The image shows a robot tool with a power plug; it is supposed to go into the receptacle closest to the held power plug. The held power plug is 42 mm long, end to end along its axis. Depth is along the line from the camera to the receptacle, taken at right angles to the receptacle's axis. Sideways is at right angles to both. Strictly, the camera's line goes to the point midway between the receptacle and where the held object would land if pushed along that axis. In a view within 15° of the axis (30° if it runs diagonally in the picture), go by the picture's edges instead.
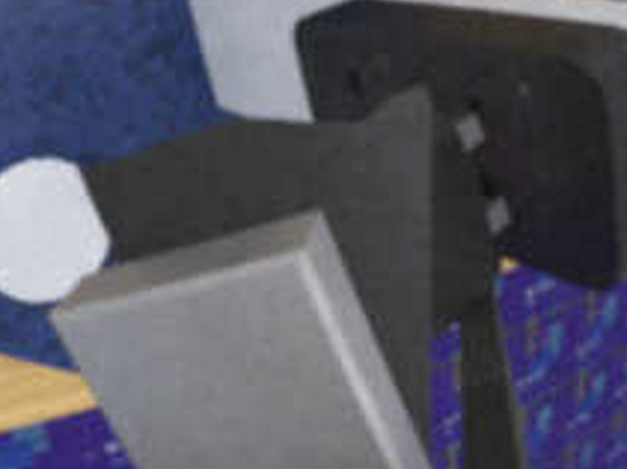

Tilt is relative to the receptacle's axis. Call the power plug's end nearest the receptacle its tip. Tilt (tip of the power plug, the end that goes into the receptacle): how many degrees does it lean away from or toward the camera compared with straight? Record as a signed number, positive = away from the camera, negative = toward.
11°
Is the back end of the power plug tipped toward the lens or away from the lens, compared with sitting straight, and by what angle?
Toward the lens, 11°
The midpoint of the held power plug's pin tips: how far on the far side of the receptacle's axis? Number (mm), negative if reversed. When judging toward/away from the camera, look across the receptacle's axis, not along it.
-6.1
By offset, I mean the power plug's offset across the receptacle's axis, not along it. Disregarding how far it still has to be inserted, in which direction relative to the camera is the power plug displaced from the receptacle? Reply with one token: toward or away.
toward
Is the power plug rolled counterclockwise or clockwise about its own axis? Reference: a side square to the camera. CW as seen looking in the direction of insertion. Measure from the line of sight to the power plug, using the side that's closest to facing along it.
clockwise
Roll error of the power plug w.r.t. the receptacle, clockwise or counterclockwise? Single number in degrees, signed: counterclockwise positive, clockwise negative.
12
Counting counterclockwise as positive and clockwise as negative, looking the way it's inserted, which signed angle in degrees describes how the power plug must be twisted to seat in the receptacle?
-12°
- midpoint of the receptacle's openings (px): (482, 150)
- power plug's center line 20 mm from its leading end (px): (442, 206)
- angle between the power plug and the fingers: 35°
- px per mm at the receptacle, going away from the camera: 2.5
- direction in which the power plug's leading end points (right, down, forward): [0.55, -0.34, 0.76]
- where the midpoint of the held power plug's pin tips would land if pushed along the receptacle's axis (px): (504, 156)
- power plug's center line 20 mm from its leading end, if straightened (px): (428, 206)
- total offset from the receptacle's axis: 7.5 mm
